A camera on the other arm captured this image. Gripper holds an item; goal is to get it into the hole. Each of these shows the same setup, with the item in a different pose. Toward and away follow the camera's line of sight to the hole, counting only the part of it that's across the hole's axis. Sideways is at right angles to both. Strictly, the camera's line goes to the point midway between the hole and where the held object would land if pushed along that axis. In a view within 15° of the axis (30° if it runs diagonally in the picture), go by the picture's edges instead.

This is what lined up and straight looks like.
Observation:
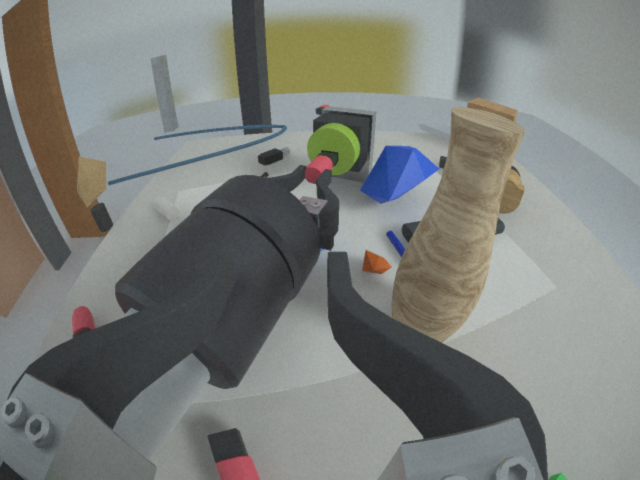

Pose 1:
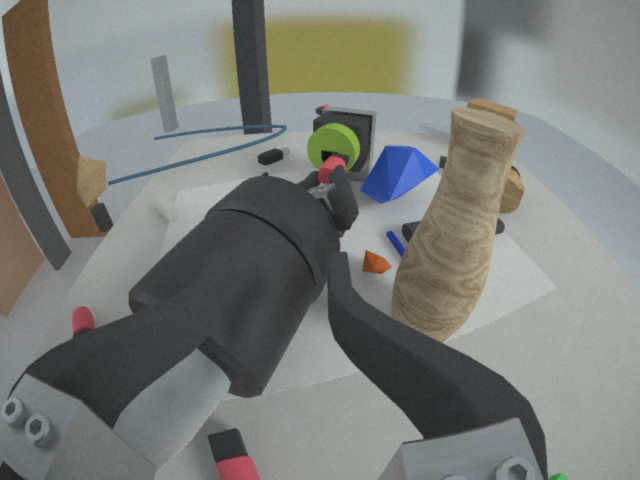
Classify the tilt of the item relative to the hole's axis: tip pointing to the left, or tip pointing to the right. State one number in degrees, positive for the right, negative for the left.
0

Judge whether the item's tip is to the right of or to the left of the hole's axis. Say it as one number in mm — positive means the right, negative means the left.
11.4

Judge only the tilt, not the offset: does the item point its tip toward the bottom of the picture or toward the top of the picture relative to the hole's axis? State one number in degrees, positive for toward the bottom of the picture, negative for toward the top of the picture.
1

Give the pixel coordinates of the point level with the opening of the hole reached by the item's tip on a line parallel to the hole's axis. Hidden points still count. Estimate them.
[341, 159]

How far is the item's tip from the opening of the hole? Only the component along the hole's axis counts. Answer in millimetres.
0.3 mm

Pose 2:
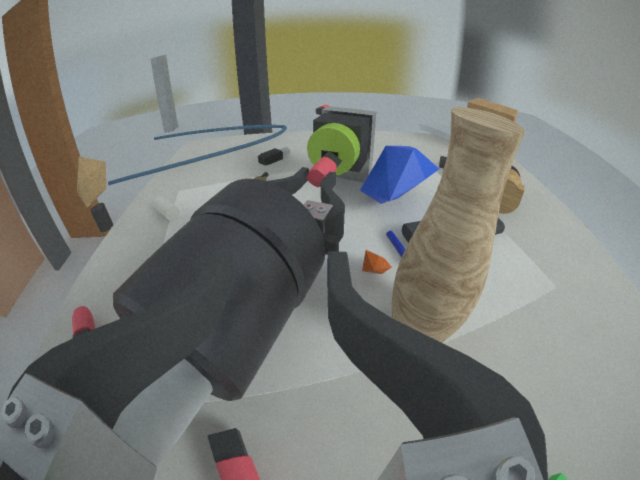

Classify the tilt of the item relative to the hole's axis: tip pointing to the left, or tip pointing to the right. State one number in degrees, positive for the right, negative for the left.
0

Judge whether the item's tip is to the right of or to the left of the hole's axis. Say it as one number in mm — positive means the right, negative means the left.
3.4

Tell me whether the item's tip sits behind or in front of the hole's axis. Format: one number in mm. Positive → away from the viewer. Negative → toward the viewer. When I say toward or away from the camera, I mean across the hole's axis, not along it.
-3.6

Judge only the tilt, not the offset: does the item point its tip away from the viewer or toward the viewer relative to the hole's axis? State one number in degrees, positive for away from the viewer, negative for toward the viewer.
0

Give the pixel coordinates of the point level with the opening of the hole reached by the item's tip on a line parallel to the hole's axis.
[334, 158]

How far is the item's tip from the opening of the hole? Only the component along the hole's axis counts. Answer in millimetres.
5.7 mm

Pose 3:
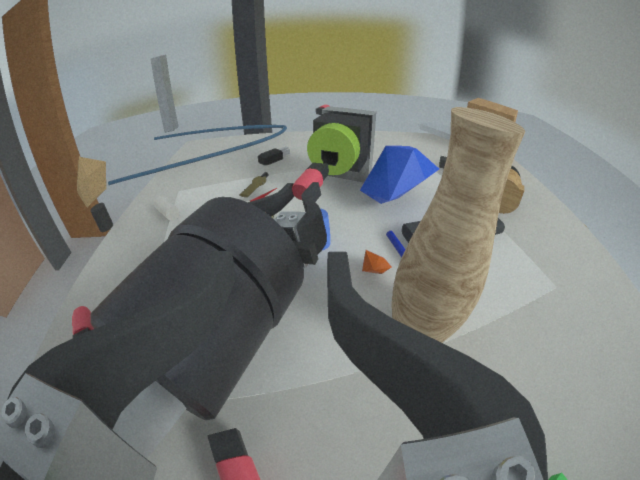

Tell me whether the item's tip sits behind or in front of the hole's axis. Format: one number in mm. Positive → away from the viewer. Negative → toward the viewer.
2.4

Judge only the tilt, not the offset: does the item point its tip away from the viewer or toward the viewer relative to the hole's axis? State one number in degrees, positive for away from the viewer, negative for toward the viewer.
-7

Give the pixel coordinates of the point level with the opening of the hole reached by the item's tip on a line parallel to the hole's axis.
[329, 160]

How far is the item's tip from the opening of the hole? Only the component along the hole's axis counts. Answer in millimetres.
19.8 mm

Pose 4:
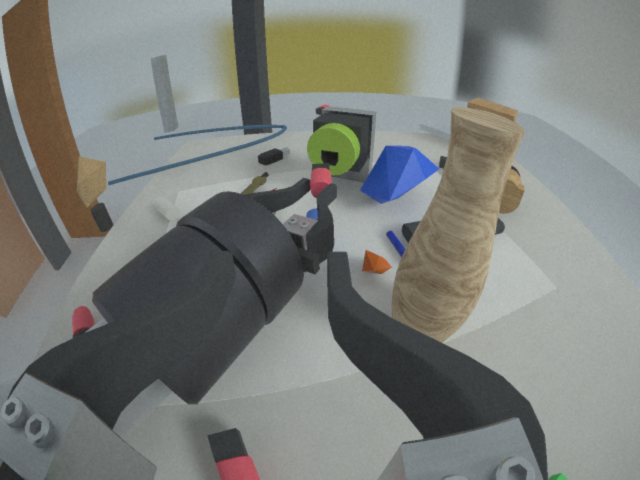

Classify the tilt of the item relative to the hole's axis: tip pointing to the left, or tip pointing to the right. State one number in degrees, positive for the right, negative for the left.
-16

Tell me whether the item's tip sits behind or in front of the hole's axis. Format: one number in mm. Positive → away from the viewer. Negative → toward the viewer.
4.6

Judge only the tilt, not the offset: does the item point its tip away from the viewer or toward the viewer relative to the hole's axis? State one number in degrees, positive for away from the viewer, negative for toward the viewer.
14

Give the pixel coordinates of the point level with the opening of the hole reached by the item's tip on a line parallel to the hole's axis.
[327, 162]

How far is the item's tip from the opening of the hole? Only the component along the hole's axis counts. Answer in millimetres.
17.3 mm

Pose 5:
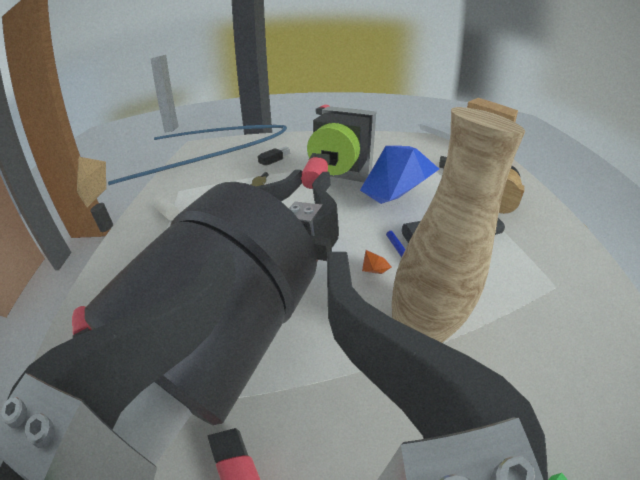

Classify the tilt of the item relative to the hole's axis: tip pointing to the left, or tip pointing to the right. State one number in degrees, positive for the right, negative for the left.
-8

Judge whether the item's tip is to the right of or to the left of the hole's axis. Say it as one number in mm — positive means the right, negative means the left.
-4.5

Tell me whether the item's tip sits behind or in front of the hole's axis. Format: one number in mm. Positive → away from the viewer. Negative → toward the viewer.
-4.9

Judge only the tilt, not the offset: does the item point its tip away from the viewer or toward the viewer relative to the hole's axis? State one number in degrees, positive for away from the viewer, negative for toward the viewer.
7

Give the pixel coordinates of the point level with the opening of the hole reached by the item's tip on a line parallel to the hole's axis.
[329, 151]

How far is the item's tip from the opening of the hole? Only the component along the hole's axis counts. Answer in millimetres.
21.1 mm

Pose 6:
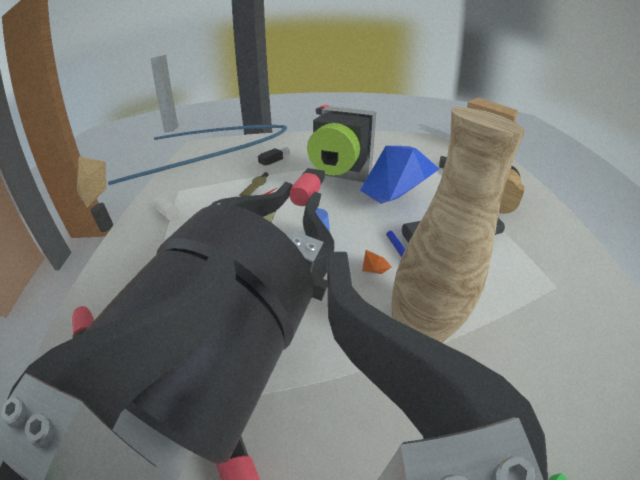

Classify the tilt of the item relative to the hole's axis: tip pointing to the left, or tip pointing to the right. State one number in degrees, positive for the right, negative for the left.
-2

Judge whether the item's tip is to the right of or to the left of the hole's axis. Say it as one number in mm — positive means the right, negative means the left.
2.0

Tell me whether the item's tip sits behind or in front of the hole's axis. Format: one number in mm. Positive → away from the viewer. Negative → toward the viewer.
0.1

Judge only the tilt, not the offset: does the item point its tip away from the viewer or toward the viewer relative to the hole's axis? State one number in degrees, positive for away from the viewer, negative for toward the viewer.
4

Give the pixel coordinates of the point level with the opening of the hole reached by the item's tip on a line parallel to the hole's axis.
[331, 159]

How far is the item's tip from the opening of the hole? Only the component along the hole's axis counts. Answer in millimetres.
36.3 mm

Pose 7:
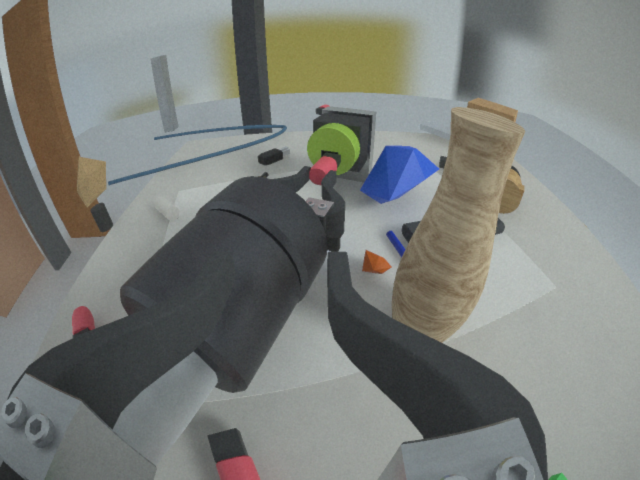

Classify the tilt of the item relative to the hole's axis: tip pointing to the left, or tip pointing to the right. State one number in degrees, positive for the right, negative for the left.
0

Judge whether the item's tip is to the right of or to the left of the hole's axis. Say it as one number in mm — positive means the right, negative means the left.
3.5

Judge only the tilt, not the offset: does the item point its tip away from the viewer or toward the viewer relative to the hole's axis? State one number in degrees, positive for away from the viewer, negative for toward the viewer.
0

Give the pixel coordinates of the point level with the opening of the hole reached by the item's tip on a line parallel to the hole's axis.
[333, 159]

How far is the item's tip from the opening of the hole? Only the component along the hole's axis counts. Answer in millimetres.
0.8 mm
